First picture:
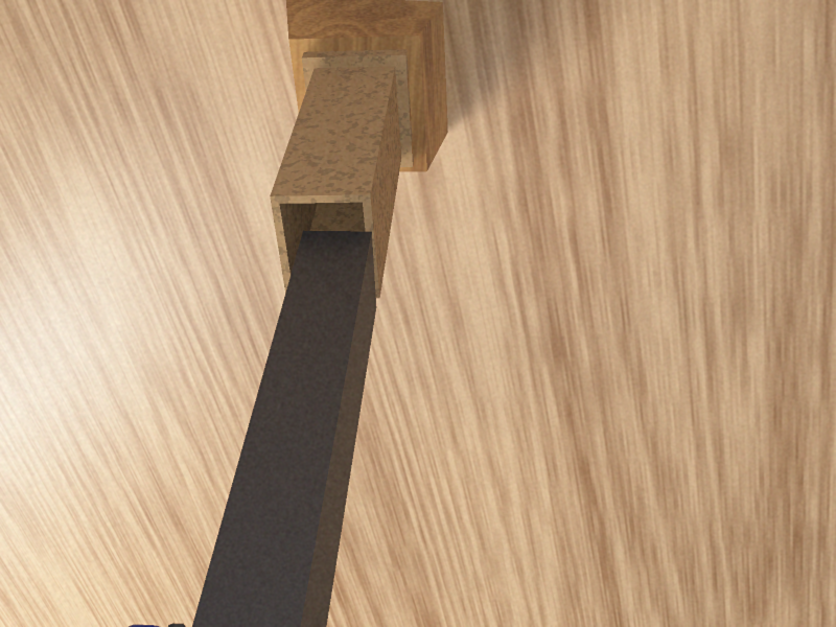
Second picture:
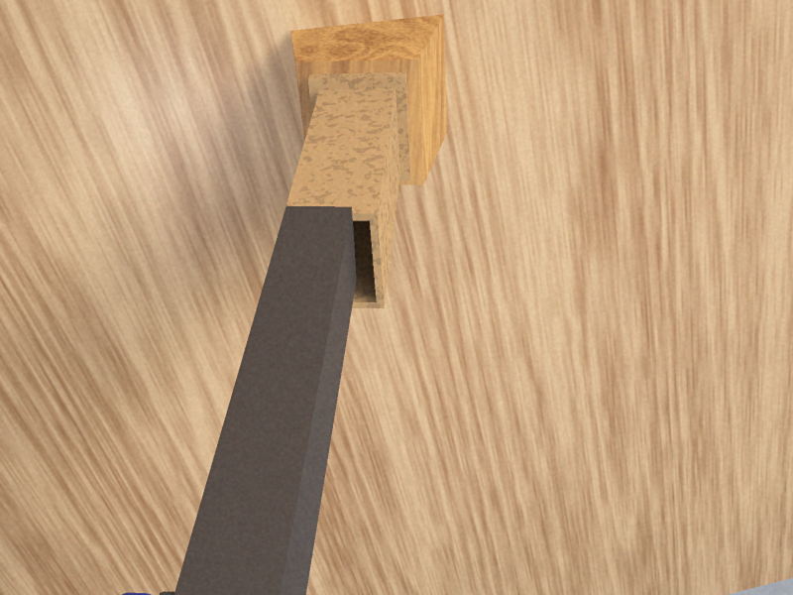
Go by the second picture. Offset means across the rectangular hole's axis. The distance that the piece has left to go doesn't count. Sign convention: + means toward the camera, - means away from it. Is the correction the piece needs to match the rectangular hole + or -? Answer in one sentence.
The correction is -.

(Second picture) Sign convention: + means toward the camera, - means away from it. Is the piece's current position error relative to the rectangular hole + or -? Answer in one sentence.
The error is +.

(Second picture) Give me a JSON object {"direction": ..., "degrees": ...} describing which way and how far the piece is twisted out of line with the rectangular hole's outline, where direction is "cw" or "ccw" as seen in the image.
{"direction": "cw", "degrees": 2}

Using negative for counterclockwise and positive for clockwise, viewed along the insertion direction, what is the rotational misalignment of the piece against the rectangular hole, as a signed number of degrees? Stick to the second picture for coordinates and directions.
+2°

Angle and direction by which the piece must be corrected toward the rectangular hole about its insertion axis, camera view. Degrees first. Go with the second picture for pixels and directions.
2° counterclockwise

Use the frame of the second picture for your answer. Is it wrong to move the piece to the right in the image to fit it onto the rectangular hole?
No

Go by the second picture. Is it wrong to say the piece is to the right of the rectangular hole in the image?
Yes
